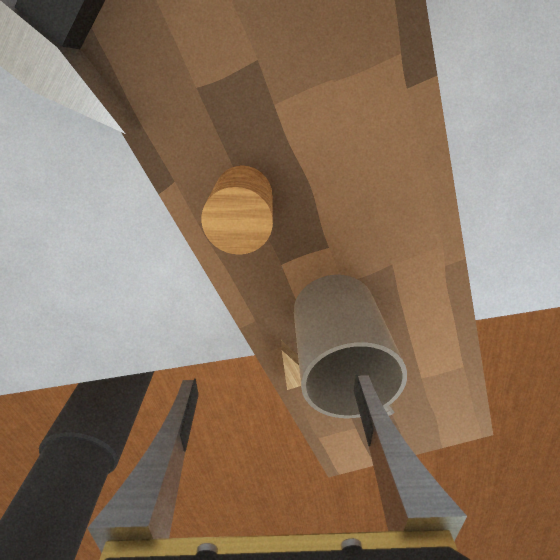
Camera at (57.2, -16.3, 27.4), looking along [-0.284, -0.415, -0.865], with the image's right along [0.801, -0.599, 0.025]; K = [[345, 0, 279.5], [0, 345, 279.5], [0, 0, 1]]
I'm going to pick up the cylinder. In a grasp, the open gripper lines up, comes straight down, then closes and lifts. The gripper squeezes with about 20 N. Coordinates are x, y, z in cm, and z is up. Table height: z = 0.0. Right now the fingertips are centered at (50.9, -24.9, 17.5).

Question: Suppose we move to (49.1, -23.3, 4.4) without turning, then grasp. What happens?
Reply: It slips out as the fingers close.

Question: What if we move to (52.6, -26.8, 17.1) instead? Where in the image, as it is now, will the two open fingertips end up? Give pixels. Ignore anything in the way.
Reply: (261, 387) and (411, 383)

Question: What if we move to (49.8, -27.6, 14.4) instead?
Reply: (228, 379) and (349, 376)

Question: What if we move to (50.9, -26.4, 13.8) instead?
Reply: (232, 347) and (354, 344)

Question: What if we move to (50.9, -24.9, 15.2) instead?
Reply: (206, 346) and (343, 343)
